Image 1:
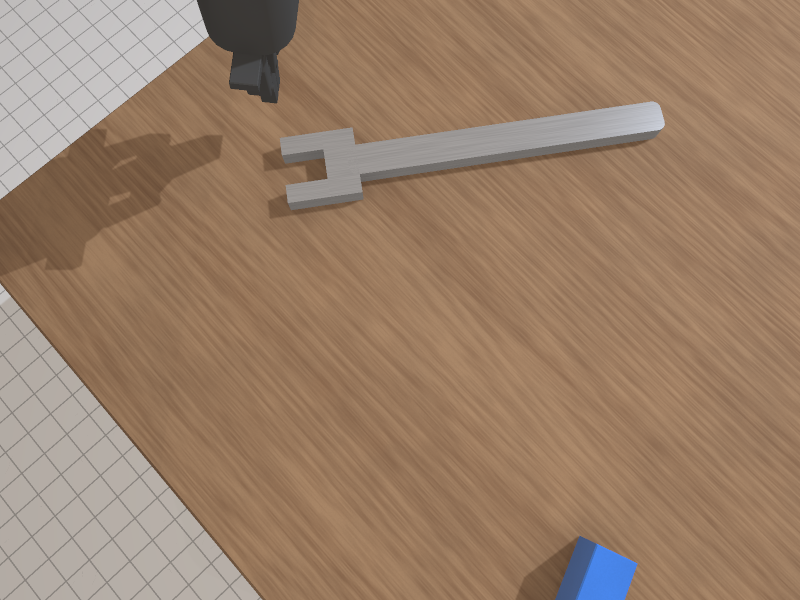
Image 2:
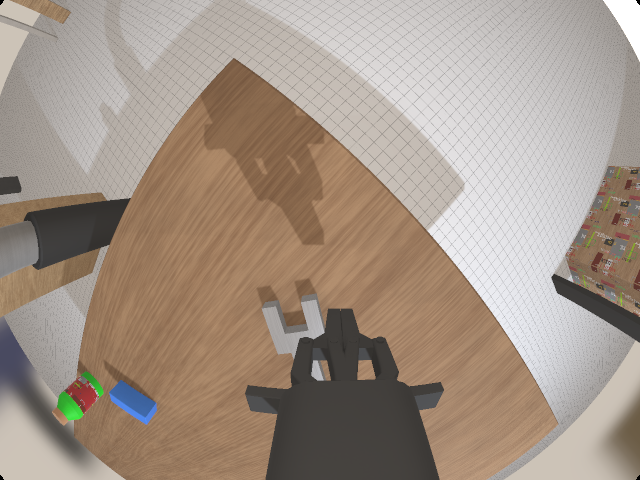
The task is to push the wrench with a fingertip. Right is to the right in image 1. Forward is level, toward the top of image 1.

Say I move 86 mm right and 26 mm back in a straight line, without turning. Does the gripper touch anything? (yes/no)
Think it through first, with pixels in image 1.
Path of the gripper's tip: (271, 90) to (410, 128)
Height above the table: 40 mm to 40 mm
Nothing is in the way.
Answer: no
